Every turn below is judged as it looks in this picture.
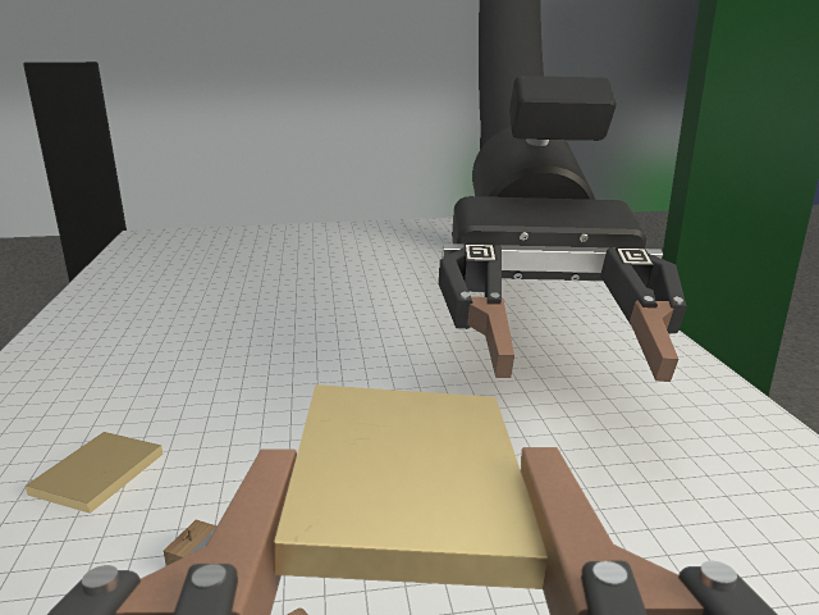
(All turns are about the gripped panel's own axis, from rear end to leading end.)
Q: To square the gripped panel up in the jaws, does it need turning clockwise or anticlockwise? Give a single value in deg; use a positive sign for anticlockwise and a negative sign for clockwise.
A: 5
